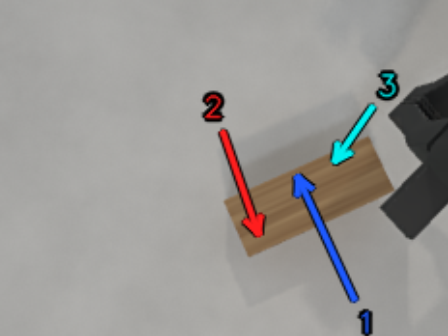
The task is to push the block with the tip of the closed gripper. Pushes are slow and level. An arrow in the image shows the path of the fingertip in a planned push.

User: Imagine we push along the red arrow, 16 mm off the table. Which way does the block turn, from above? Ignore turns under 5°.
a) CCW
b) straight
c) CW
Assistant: a
